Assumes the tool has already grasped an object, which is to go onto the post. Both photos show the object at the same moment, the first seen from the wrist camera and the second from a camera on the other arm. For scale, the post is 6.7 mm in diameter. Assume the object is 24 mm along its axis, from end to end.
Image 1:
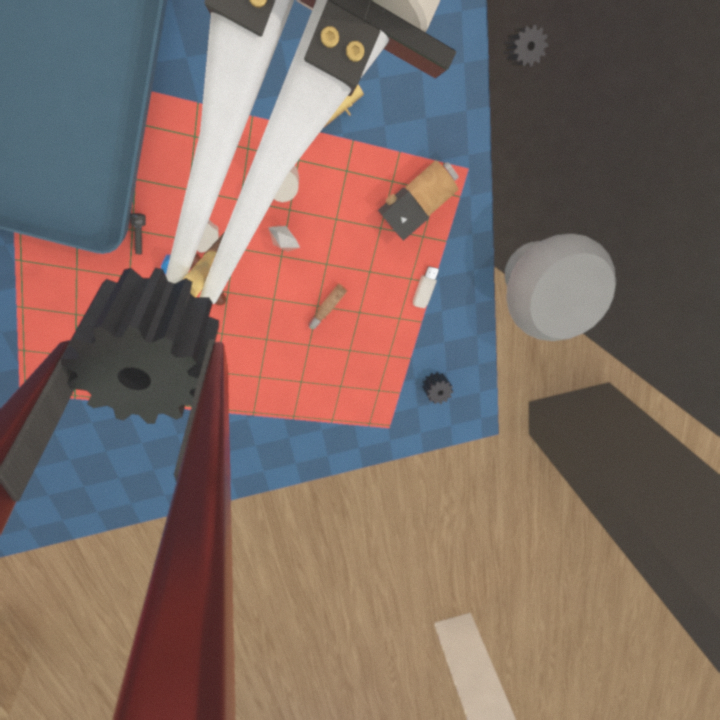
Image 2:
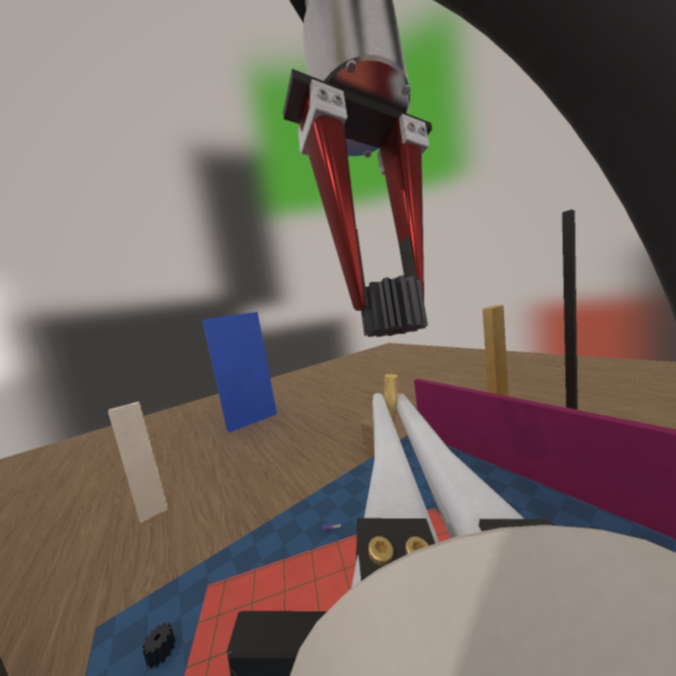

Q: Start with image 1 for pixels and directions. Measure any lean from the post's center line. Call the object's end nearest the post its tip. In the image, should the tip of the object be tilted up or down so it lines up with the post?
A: down
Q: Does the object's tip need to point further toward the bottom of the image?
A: Yes
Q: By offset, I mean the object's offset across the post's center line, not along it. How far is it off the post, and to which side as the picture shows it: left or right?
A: 1.4 mm to the left
